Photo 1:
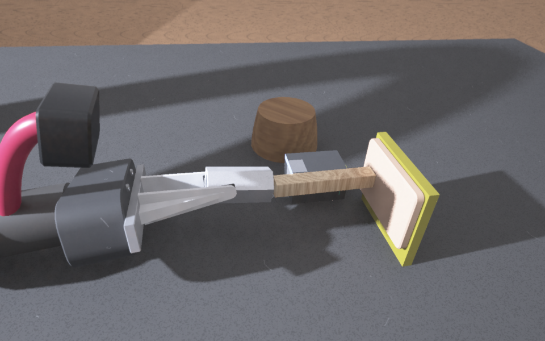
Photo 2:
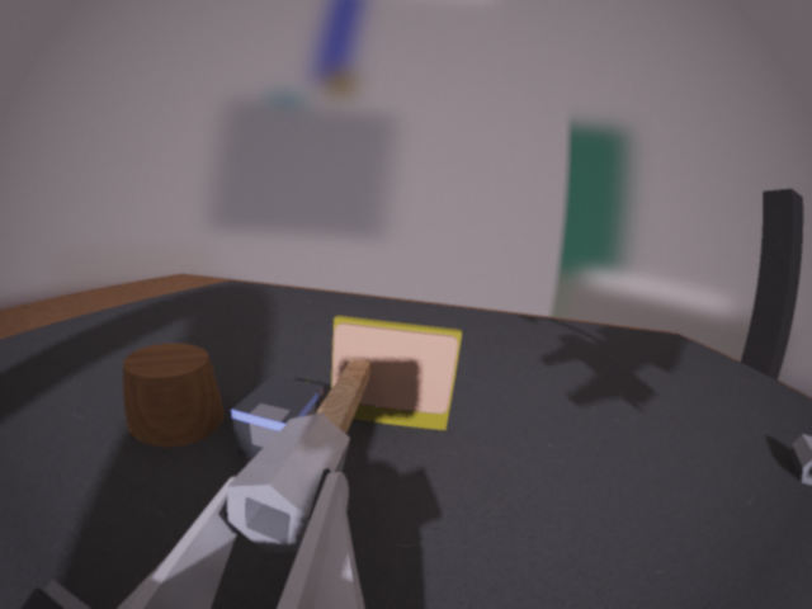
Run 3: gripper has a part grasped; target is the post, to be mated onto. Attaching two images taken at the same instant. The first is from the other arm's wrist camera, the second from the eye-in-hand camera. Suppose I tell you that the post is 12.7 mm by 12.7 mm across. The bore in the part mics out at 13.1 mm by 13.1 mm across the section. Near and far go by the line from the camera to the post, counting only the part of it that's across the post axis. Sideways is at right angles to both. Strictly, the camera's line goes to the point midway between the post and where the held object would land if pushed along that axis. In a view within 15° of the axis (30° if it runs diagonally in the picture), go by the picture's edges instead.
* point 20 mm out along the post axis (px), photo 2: (304,475)
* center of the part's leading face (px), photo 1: (269,184)
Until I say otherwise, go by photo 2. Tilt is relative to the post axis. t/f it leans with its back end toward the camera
true
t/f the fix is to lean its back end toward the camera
false
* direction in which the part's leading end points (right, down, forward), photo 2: [0.05, -0.07, 1.00]
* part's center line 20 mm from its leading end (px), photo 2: (300,469)
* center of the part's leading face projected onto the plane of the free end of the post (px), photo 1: (272,184)
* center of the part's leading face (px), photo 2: (317,443)
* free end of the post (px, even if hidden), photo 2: (320,444)
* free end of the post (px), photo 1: (272,186)
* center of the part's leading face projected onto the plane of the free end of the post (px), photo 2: (318,440)
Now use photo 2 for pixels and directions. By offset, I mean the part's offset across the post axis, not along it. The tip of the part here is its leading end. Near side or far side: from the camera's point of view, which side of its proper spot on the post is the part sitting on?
Near side
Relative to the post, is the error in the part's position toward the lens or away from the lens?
Toward the lens
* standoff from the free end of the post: 2.3 mm
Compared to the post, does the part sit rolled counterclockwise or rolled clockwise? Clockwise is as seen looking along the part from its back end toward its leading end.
clockwise
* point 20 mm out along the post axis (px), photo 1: (247,189)
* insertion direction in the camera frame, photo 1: [0.98, -0.09, 0.19]
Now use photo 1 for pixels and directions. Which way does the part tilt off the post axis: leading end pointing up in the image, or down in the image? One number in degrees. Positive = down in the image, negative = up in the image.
5
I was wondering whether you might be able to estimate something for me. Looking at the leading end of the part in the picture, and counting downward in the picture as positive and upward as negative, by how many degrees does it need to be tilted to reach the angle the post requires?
-5°
